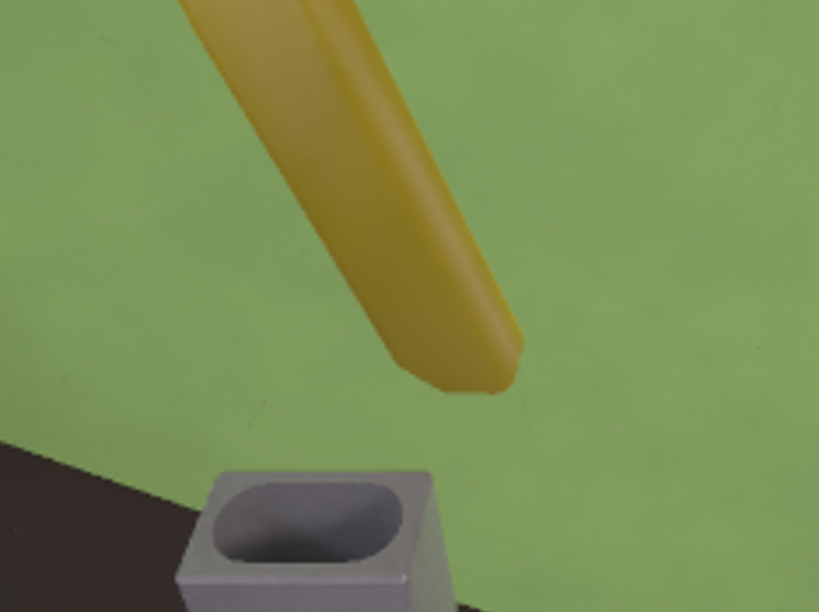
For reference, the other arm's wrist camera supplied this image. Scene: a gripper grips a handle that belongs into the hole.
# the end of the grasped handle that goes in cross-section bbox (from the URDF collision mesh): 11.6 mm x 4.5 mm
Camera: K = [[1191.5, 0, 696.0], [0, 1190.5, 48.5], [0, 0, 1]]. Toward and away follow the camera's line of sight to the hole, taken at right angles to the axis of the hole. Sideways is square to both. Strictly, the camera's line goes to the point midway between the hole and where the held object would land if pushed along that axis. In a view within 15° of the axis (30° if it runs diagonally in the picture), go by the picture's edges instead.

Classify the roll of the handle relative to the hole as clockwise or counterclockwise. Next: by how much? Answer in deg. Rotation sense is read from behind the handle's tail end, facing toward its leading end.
Clockwise, 14.1°
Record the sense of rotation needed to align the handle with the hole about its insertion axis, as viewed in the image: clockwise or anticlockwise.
anticlockwise
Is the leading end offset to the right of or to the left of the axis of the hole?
Right
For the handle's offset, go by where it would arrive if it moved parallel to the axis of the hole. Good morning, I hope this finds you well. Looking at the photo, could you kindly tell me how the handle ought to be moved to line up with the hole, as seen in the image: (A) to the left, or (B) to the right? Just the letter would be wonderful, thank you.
A
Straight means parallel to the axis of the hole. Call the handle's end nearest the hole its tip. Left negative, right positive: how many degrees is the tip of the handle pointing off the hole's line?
14.6°
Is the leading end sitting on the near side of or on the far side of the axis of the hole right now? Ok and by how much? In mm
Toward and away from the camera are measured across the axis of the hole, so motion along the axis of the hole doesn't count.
Far side, 7.9 mm
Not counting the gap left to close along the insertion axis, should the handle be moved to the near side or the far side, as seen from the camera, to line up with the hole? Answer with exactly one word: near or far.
near
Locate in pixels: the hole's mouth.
(308, 521)
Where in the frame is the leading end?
(476, 380)
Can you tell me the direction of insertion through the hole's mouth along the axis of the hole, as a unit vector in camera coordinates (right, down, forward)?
[0.00, 0.84, 0.54]
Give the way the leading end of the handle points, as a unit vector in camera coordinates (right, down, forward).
[0.26, 0.80, 0.54]
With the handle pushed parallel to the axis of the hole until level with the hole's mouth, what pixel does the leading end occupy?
(477, 388)
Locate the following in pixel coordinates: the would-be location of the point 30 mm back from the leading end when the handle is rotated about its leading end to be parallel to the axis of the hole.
(432, 74)
